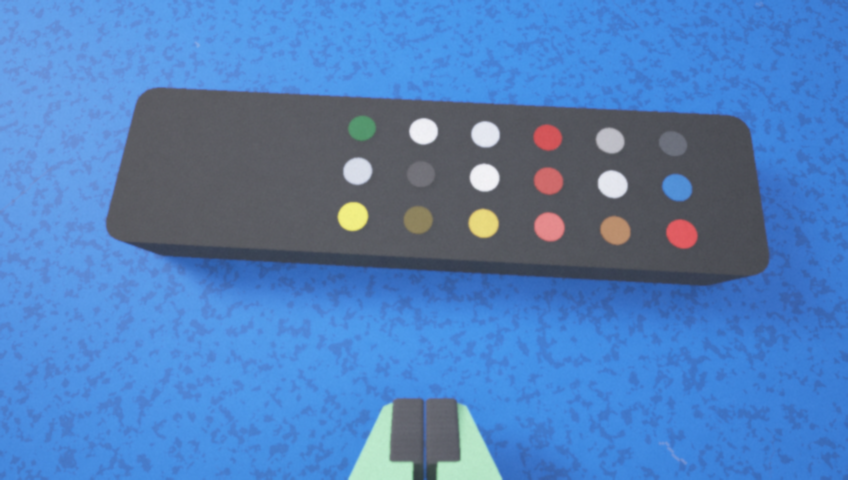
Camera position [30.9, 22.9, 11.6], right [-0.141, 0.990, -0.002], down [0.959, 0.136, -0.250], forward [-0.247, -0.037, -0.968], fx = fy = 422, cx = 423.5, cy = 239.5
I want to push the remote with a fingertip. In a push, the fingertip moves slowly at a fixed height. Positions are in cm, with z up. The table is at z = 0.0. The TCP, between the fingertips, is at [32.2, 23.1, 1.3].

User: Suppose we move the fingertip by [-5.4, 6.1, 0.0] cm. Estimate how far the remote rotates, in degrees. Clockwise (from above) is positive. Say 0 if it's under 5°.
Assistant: -10
